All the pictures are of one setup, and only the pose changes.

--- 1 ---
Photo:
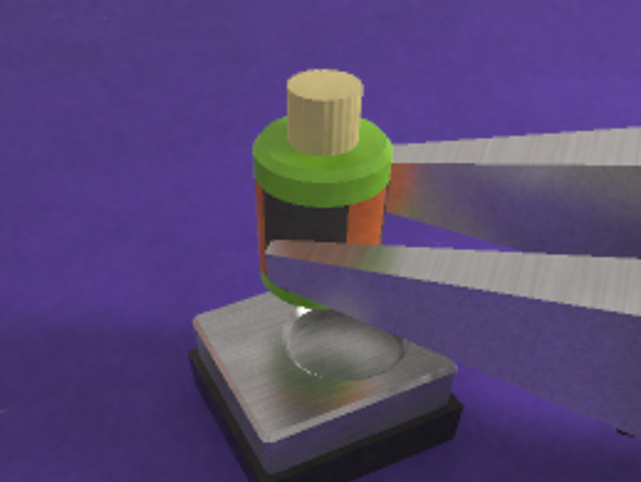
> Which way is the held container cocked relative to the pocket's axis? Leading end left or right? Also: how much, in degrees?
Left, 1°
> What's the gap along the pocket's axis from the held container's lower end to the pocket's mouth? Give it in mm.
14.7 mm

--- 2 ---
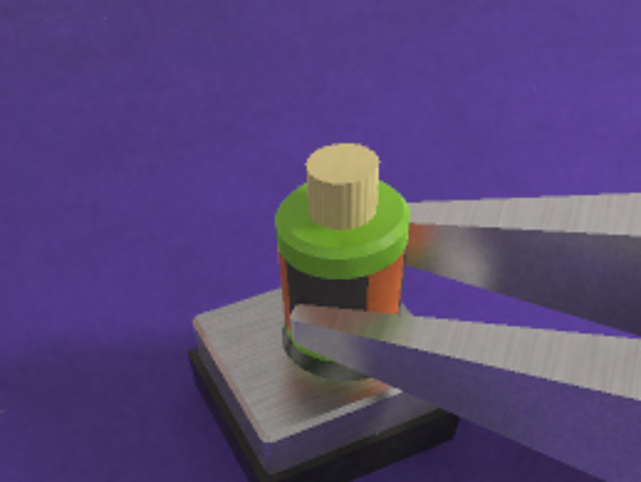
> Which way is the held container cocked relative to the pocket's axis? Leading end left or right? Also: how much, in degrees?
Right, 2°
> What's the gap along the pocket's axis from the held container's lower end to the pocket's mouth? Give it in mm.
2.0 mm

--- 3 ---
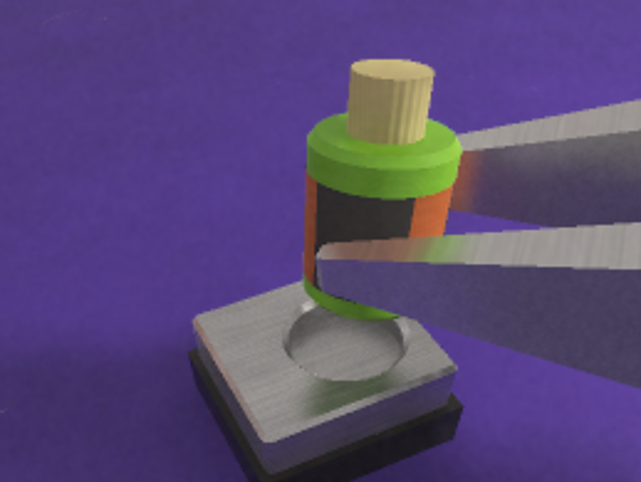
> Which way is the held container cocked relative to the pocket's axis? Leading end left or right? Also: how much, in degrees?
Left, 2°
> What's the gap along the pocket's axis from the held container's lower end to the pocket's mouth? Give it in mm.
23.2 mm

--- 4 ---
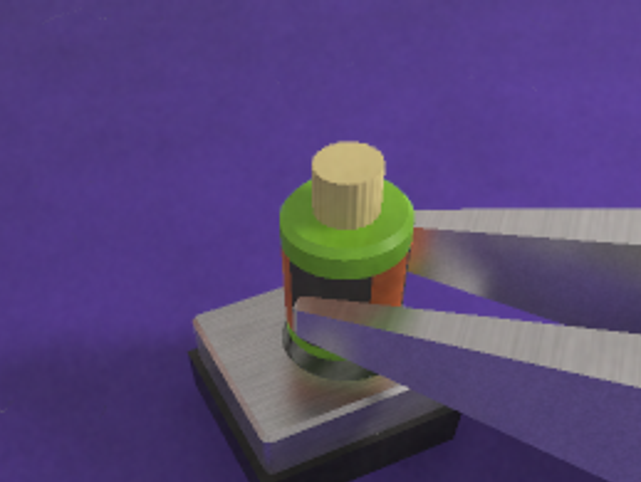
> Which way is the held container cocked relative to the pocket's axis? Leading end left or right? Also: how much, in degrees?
Right, 1°
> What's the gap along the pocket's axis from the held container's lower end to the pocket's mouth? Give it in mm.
2.6 mm

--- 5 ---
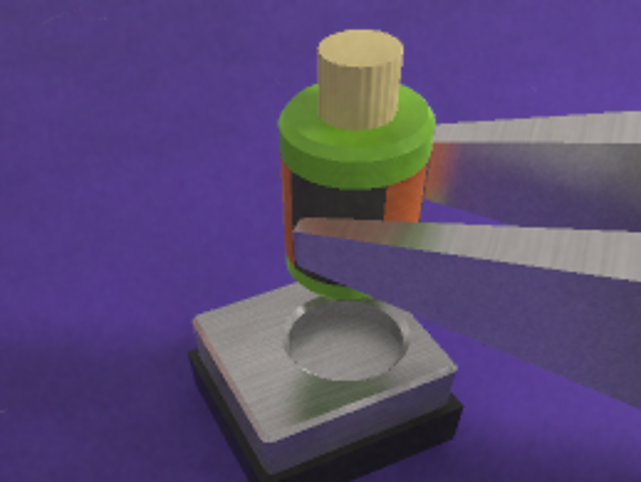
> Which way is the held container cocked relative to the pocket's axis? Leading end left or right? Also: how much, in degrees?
0°
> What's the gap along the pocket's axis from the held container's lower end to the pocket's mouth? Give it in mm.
26.2 mm

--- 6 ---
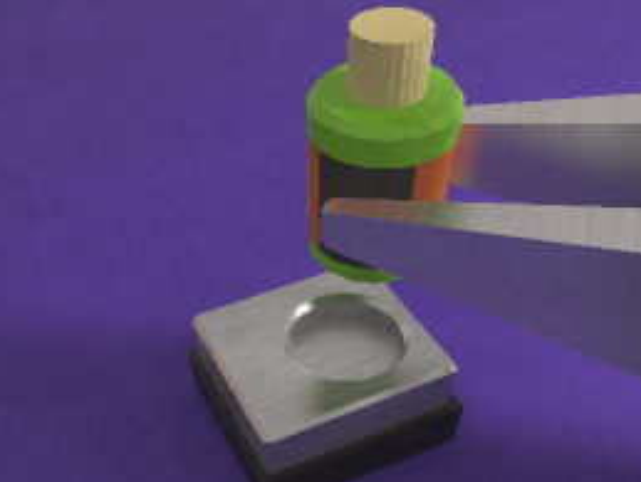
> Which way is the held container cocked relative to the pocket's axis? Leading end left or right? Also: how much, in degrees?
0°
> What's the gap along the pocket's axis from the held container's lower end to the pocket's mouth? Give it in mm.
28.7 mm

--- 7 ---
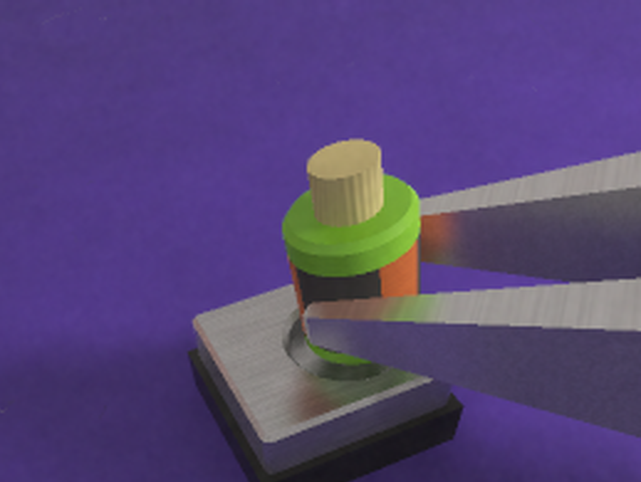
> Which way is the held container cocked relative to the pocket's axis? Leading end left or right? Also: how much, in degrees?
Right, 10°
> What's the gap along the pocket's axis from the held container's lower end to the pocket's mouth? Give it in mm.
5.0 mm

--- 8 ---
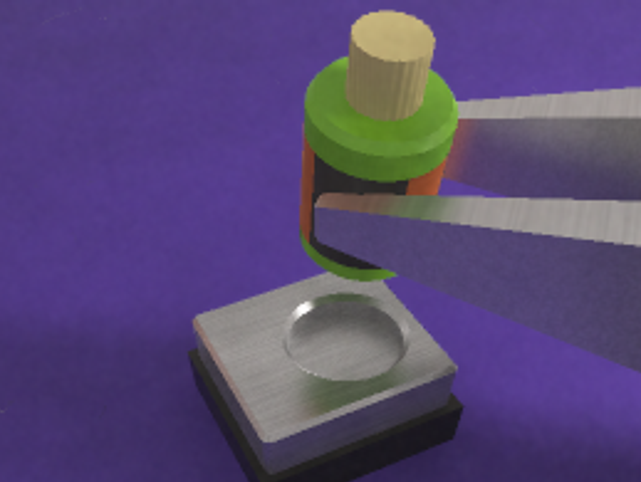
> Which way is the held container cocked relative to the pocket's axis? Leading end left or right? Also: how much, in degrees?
Left, 5°
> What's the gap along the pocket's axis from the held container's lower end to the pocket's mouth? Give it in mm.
27.6 mm
